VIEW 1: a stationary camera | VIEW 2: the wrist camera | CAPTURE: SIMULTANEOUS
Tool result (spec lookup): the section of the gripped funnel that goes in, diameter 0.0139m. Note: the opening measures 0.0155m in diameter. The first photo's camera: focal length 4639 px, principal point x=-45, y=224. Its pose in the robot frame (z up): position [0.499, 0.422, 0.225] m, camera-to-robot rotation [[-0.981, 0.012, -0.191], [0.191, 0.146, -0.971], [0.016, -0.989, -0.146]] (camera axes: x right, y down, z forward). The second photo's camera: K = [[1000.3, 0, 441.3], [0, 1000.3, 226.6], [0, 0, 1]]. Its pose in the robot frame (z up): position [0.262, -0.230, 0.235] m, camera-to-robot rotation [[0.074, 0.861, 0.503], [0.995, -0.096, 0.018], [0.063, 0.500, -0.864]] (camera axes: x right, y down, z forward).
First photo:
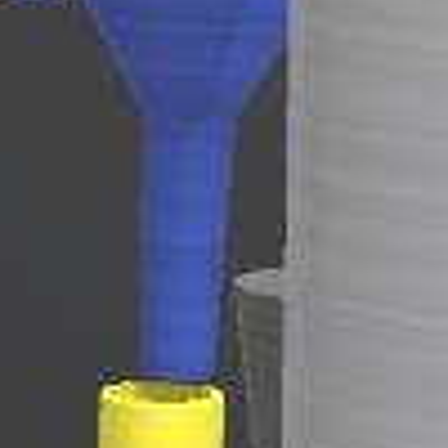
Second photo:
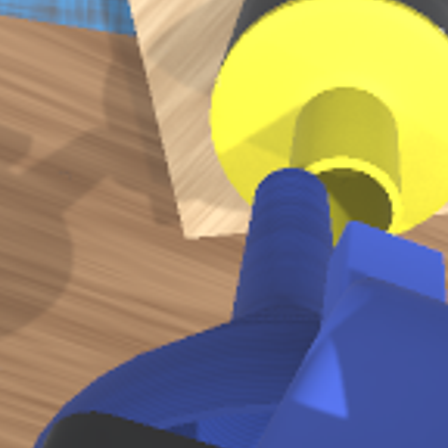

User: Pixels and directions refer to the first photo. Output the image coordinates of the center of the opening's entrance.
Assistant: x=162, y=393

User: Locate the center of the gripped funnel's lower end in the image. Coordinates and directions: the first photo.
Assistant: x=176, y=370

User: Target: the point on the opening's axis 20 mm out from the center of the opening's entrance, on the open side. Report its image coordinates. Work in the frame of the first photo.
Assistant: x=165, y=261

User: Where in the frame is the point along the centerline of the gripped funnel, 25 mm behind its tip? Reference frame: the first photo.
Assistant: x=184, y=208

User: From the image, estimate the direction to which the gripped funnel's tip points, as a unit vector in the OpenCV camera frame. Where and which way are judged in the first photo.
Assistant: [-0.04, 0.98, 0.19]

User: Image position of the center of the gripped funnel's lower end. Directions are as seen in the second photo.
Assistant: x=291, y=200

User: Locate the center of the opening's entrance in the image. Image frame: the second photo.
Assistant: x=342, y=212

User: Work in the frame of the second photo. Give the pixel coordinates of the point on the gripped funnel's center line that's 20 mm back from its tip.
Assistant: x=288, y=269

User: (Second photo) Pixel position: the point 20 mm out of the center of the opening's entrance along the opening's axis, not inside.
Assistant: x=339, y=283

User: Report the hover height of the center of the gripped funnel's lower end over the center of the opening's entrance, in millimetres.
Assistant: 2.0

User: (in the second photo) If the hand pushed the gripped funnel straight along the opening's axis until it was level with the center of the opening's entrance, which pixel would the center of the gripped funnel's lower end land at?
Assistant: x=292, y=194

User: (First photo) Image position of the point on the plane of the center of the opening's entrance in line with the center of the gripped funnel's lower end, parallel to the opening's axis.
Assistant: x=176, y=383

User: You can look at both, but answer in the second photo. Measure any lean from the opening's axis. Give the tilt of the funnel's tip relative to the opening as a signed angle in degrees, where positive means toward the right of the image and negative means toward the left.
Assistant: -3°

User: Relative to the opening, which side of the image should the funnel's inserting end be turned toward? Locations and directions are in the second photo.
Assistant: Right

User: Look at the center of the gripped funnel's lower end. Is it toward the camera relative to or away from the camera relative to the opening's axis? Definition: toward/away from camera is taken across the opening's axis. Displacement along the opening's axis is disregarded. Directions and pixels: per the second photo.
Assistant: Toward

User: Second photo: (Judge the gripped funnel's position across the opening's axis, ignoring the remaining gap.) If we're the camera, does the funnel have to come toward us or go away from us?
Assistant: away from us
